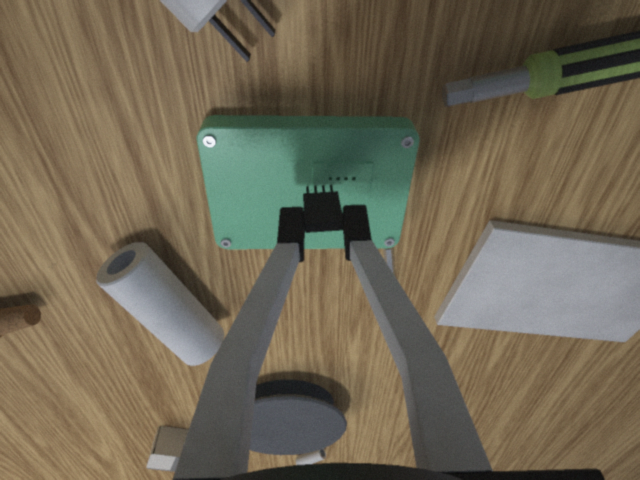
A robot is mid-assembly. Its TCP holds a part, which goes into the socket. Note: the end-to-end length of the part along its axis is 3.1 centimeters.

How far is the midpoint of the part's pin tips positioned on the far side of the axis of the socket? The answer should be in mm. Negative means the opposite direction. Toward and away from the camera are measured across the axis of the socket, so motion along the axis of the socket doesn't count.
2.4
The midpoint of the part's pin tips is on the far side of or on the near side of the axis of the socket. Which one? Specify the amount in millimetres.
2.4 mm to the far side
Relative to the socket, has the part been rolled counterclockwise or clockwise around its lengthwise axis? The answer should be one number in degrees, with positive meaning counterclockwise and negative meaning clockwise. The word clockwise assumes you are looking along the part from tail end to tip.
3.3
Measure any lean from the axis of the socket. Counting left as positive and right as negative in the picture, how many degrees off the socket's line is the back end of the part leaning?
-1.9°
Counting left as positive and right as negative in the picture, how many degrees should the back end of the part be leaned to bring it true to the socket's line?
1.9°
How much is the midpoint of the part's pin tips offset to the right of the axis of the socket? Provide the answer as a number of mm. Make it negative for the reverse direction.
-10.5
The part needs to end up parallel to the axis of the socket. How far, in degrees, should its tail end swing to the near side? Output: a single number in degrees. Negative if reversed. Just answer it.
-2.8
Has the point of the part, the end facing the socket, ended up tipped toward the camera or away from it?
Away from it
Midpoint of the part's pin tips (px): [319, 186]
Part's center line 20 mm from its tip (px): [322, 211]
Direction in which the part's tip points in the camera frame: [-0.07, -0.61, 0.79]
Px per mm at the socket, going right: 2.3
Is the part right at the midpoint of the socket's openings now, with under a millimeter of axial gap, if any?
Yes
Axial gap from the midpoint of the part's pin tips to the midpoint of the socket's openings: 0.3 mm
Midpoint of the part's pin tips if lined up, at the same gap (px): [342, 179]
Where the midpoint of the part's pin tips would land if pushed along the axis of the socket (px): [319, 186]
